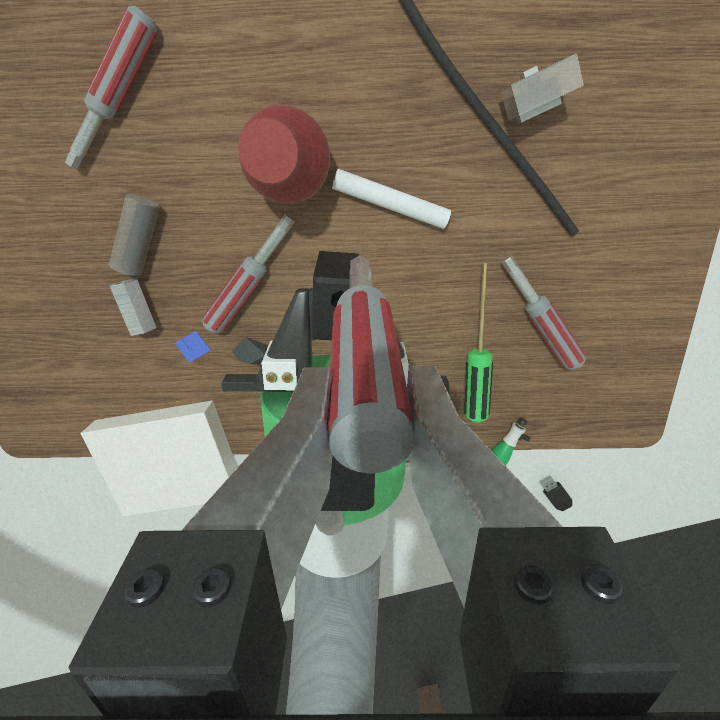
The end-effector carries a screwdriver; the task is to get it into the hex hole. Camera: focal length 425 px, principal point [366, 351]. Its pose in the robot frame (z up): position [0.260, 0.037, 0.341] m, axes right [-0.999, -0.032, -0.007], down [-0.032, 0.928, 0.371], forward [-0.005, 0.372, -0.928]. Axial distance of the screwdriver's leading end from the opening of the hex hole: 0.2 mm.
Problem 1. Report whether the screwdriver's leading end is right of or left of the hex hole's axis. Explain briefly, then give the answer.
Tip at [359, 265], hex hole at [340, 300]
Gap along the axis ≈ 0.2 mm
Pushed straight in, it lands at [359, 264]
Its miss has a component of 17.9 px right
Scale that way ≈ 2.26 px/mm
Offset = 17.9 / 2.26 = 7.9 mm
Final answer: Right
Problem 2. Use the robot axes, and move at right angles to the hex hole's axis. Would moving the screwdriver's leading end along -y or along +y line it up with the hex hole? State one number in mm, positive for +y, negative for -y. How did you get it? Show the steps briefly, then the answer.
Move right ≈ -7.9 mm, along [-1.00, 0.02, -0.03]
Move farther from the camera ≈ 17.0 mm, along [0.02, 0.99, -0.15]
y: -7.9 × 0.02 + 17.0 × 0.99 = 16.7 mm
Final answer: 16.7
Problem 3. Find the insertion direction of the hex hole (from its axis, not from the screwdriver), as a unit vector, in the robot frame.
[0.03, -0.15, -0.99]
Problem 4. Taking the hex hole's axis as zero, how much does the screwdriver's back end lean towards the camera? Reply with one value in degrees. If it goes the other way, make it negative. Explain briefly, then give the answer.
If it were straight, the screwdriver would be seen about 19° from end-on
It's seen about 19° from end-on
Its back end leans 19 - 19 = 0°
Final answer: 0
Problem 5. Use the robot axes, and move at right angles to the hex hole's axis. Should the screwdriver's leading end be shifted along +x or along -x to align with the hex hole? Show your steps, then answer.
Move right ≈ -7.9 mm, along [-1.00, 0.02, -0.03]
Move farther from the camera ≈ 17.0 mm, along [0.02, 0.99, -0.15]
x: -7.9 × -1.0 + 17.0 × 0.02 = 8.2 mm
Final answer: +x
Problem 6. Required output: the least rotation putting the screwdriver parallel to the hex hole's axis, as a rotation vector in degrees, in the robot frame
[0, 1, 0]
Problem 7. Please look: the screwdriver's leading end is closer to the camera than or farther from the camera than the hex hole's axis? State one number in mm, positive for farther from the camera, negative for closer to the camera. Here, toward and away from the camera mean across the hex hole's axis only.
-17.0
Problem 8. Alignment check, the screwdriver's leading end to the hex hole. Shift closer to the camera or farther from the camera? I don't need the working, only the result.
Farther
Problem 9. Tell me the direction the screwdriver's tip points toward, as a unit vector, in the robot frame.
[0.05, -0.15, -0.99]
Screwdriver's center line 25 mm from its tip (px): [361, 287]
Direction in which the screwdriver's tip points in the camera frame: [-0.04, -0.51, 0.86]
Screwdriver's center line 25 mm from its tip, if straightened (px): [360, 287]
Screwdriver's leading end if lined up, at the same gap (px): [340, 300]
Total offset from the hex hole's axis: 18.8 mm
